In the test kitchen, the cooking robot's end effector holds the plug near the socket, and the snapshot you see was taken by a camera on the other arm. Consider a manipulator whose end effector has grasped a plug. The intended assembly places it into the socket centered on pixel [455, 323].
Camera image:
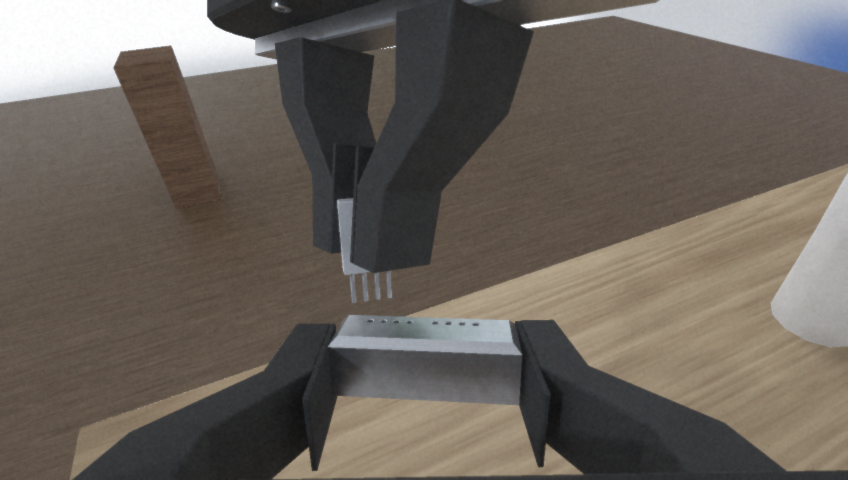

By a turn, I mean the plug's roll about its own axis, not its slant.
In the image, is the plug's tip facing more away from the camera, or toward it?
away

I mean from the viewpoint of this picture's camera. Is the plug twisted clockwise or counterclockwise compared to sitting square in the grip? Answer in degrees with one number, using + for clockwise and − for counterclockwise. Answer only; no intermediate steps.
+26
